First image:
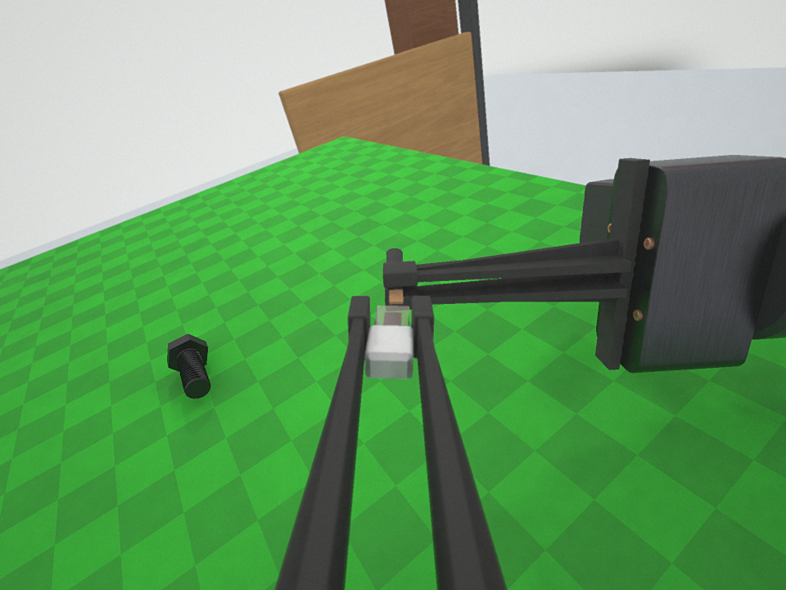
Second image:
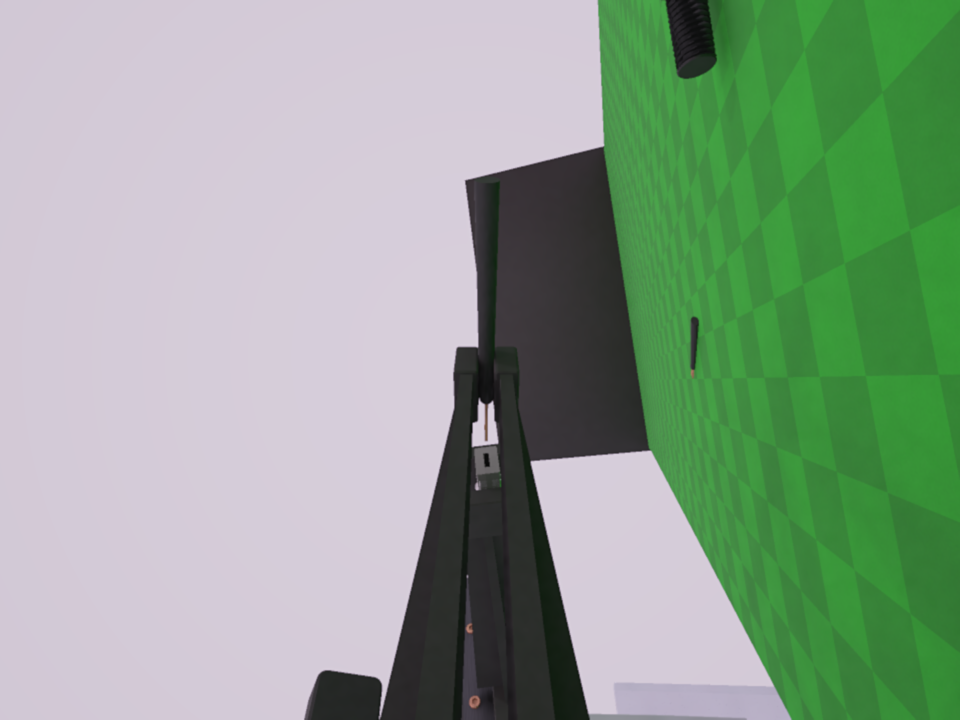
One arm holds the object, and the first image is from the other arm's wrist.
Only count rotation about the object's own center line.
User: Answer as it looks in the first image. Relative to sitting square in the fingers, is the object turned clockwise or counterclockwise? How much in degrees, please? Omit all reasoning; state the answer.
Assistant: Clockwise, 2 deg
